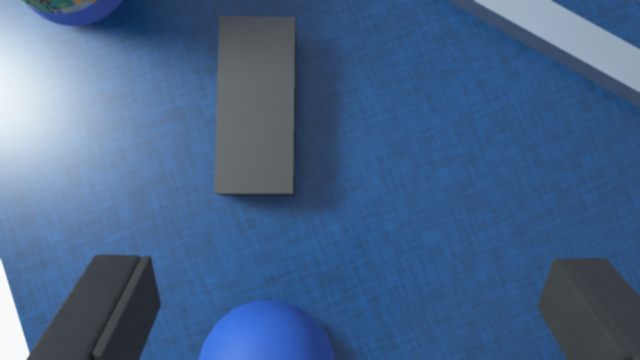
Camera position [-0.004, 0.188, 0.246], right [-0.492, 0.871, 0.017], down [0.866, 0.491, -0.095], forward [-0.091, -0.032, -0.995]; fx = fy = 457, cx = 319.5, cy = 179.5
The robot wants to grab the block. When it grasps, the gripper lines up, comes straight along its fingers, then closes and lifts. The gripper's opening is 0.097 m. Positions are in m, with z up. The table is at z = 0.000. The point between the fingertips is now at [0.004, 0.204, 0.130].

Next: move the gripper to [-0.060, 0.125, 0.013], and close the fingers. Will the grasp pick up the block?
Yes.
